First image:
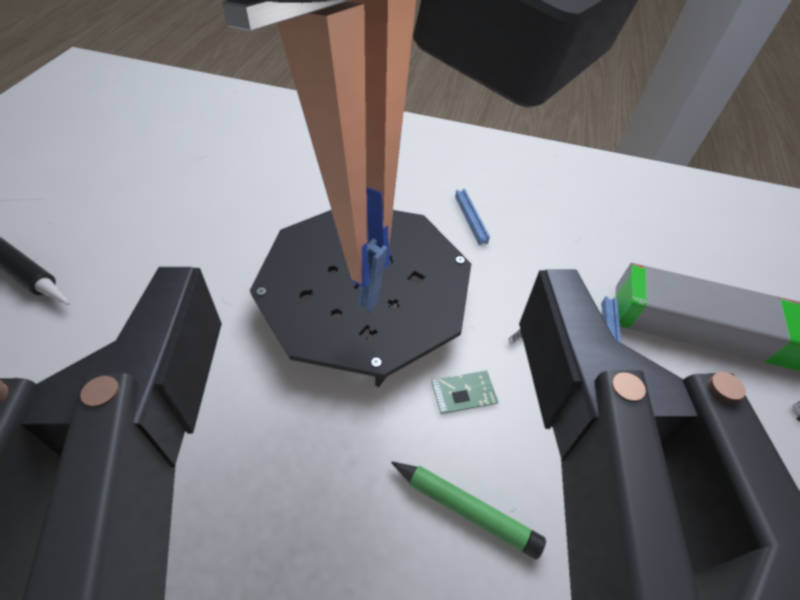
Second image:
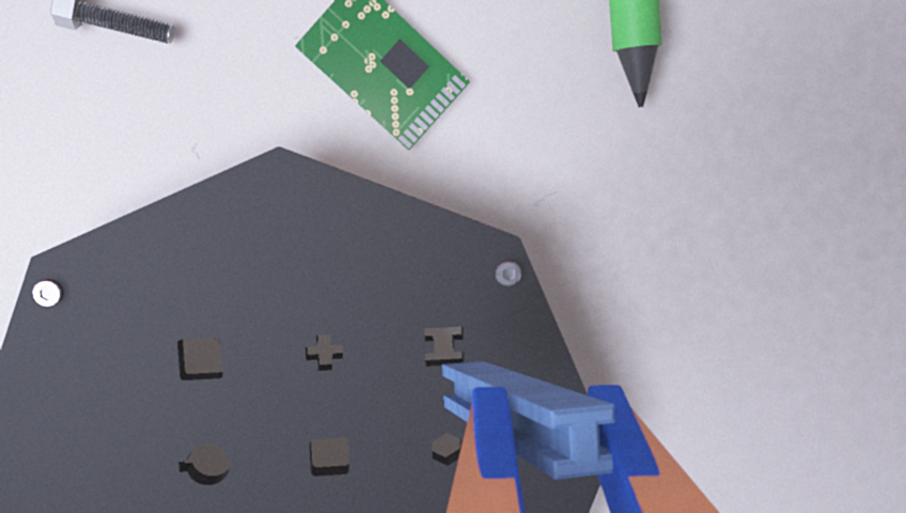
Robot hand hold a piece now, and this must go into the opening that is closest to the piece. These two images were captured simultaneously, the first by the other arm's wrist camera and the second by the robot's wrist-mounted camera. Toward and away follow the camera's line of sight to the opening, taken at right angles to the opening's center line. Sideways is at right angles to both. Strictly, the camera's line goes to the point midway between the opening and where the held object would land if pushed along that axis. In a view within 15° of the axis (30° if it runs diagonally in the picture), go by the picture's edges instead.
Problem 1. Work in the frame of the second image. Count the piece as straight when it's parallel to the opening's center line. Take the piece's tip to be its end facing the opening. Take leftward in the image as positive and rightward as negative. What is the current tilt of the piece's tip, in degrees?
10°
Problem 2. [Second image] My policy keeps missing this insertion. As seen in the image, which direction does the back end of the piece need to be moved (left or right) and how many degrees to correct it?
Left, 10 degrees
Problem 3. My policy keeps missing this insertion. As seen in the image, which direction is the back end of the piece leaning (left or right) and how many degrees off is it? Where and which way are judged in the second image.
Right, 10 degrees
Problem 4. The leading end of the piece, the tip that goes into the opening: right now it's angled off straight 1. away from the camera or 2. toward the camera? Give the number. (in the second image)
1
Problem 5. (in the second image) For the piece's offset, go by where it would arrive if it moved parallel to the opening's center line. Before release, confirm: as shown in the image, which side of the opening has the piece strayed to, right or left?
Right
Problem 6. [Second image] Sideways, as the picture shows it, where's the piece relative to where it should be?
Too far right
